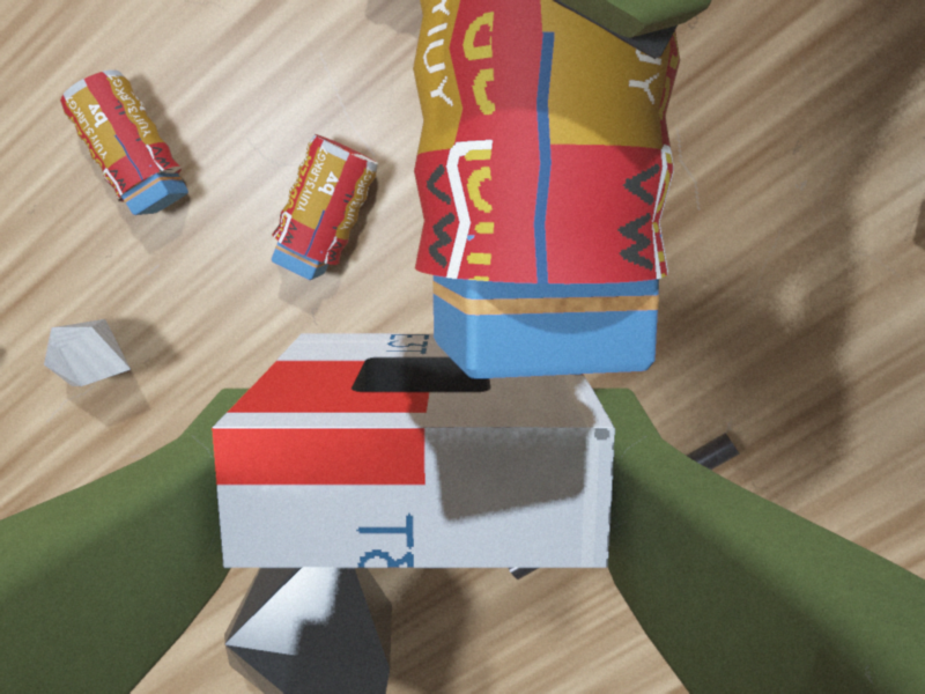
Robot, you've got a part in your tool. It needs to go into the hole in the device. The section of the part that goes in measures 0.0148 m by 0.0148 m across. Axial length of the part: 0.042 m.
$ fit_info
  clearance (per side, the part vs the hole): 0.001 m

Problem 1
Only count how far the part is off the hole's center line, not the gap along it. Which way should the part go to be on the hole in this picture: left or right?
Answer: left

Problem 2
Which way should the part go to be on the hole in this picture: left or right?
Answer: left

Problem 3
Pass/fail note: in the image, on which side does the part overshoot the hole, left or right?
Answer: Right

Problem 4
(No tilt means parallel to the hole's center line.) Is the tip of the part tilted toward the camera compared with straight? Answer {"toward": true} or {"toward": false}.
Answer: {"toward": true}

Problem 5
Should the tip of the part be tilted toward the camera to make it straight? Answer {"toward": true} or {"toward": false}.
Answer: {"toward": false}

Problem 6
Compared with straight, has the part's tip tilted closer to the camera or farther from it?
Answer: Closer to the camera.

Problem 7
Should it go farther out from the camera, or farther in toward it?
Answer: Farther out from the camera, 32.4 mm.

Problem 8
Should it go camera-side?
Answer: No.
